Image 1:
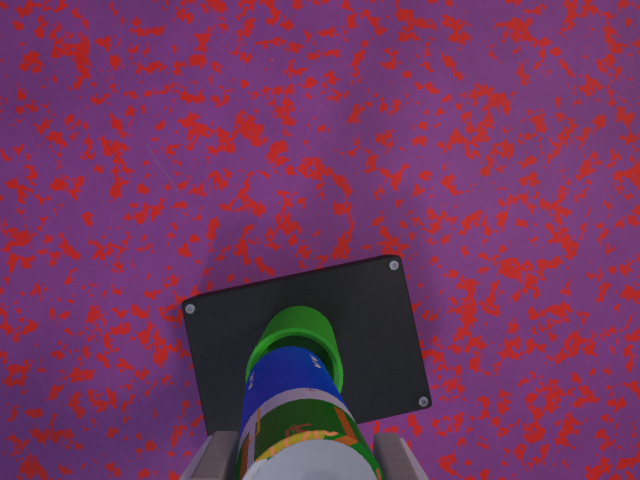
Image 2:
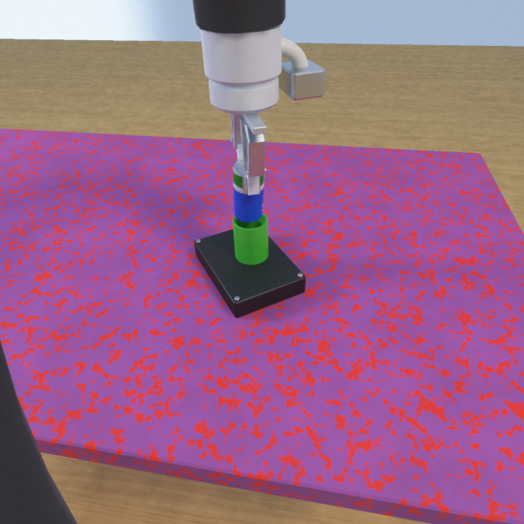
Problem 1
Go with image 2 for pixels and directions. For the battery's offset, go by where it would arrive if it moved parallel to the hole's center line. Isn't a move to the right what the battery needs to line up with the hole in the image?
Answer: Yes

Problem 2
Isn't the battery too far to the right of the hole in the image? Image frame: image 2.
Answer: No

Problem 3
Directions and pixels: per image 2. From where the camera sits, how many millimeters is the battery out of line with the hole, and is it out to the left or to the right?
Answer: 1.6 mm, to the left

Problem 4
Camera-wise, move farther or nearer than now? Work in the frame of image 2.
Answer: Nearer

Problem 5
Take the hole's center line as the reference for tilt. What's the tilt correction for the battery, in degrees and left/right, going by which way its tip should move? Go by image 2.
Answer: 3° right

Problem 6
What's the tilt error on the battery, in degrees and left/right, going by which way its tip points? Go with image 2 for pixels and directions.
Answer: 3° left

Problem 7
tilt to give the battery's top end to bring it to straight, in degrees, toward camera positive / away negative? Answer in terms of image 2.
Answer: -8°
